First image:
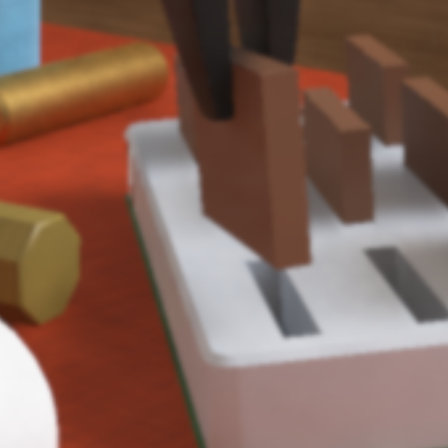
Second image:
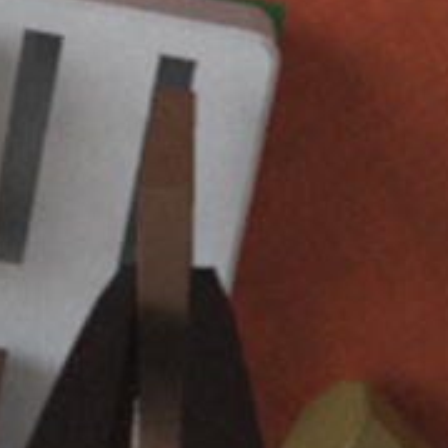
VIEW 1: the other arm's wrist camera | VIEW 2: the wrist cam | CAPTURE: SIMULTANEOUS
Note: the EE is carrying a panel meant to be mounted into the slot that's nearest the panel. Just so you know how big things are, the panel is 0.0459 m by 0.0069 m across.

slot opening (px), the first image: (280, 295)
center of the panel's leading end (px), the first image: (253, 238)
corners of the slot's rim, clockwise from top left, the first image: (244, 261), (278, 257), (322, 334), (283, 338)
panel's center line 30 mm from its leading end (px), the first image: (240, 87)
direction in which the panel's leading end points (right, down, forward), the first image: [0.10, 0.96, 0.26]
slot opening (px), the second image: (155, 173)
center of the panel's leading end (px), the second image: (174, 213)
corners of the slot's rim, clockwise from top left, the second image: (159, 53), (198, 60), (151, 287), (114, 281)
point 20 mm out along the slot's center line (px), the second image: (146, 223)
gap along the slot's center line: 11.9 mm
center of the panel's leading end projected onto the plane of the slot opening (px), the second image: (178, 183)
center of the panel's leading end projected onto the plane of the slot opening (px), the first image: (257, 295)

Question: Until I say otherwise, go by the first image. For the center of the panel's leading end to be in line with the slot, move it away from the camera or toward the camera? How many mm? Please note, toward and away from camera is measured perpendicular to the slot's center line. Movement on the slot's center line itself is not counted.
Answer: toward, 0.7 mm

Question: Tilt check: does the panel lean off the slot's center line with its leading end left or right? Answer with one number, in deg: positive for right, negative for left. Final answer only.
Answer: 1

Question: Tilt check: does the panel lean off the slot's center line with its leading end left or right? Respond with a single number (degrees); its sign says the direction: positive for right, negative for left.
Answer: 1

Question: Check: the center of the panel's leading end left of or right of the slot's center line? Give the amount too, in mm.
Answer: left, 4.7 mm

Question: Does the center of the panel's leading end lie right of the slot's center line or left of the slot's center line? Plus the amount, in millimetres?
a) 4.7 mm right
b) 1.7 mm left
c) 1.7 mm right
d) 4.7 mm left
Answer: d

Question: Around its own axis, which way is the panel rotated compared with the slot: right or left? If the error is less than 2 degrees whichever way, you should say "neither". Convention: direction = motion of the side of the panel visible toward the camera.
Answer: right

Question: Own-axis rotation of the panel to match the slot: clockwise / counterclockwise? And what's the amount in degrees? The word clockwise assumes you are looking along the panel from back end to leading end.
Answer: clockwise, 10 degrees

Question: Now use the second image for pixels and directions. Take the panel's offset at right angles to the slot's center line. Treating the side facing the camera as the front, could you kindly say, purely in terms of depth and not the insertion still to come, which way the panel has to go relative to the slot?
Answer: Toward the front

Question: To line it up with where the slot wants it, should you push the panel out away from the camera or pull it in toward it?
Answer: Pull in
